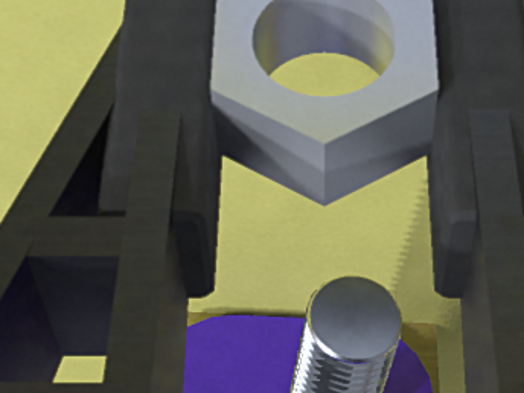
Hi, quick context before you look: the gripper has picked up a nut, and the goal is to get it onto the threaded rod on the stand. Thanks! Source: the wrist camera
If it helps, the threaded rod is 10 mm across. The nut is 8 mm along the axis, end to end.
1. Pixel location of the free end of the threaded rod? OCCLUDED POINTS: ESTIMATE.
(355, 316)
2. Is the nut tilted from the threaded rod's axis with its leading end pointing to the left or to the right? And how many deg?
Right, 6 degrees
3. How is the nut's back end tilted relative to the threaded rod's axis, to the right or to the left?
Left
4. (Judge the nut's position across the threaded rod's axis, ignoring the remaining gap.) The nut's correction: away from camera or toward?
Away from the camera.
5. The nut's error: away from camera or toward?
Toward the camera.
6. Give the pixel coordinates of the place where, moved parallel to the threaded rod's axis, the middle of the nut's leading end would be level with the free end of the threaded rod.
(286, 318)
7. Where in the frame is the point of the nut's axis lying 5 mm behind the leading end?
(324, 67)
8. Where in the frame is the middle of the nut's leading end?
(324, 106)
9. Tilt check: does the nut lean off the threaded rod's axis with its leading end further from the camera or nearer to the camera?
Further
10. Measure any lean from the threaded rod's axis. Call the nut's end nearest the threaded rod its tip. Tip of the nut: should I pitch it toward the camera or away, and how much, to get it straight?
Toward, 2°
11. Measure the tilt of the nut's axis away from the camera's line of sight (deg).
36 degrees
